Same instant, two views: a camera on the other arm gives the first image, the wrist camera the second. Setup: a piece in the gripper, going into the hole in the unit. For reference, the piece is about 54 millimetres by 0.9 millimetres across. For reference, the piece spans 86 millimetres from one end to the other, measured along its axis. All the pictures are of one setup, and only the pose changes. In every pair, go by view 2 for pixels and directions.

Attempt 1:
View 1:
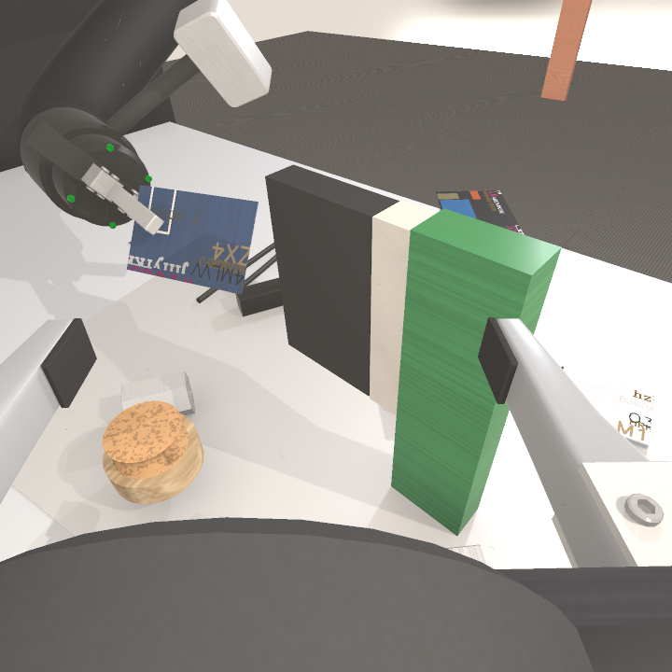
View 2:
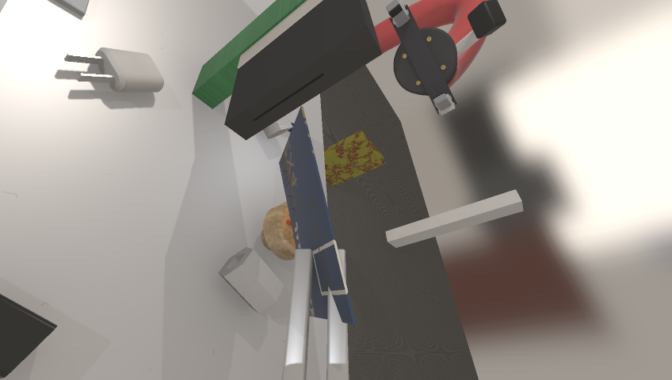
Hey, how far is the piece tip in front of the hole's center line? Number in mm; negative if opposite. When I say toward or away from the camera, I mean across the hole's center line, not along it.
3
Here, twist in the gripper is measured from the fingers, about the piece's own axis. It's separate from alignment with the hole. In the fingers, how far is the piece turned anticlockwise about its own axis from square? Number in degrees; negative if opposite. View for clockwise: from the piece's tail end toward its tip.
-20
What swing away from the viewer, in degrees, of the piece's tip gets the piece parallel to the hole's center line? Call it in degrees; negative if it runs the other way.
15
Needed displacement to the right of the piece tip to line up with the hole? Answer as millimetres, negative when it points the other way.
-3
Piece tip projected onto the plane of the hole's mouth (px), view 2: [290, 95]
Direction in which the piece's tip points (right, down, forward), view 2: [-0.24, -0.93, 0.28]

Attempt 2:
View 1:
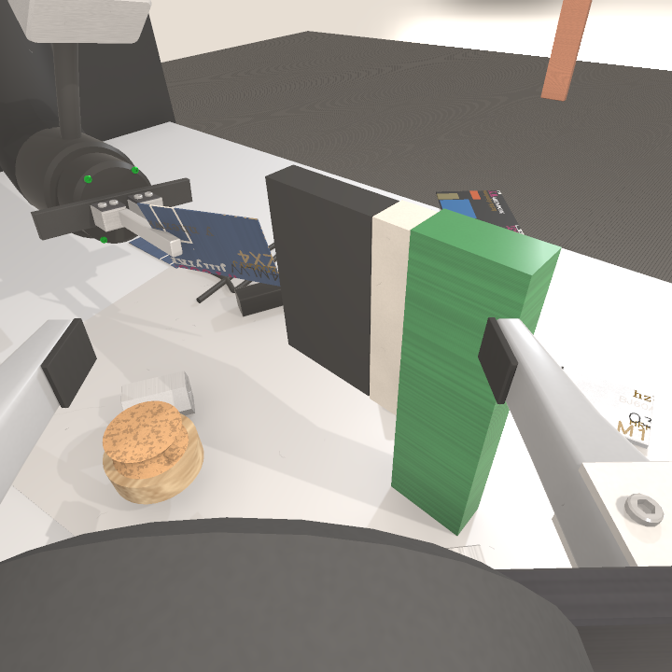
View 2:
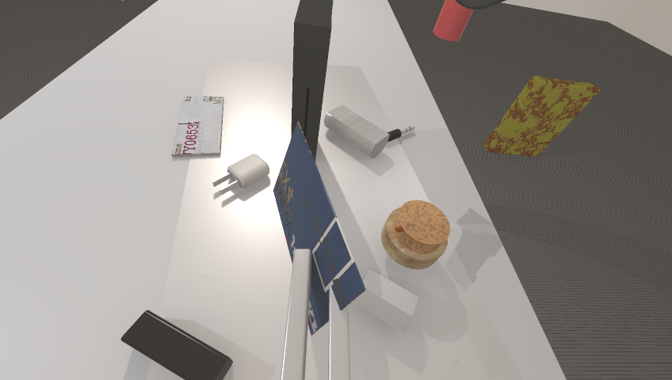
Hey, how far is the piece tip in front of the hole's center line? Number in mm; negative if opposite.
-3
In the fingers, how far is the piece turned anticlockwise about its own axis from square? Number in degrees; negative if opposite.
-22
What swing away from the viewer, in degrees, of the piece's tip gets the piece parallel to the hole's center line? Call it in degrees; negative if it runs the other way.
1
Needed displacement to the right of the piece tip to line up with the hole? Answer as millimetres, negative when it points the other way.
9
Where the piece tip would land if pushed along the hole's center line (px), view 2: [289, 128]
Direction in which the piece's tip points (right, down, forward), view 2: [-0.33, -0.77, 0.54]
